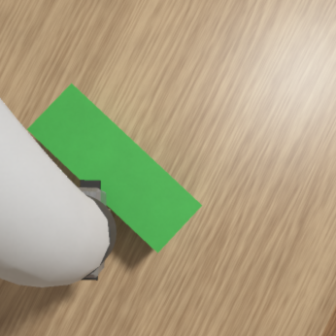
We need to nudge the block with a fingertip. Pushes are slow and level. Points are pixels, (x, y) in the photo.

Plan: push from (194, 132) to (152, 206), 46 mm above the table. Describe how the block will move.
It slides, and turns clockwise by about 25° (seen from above).
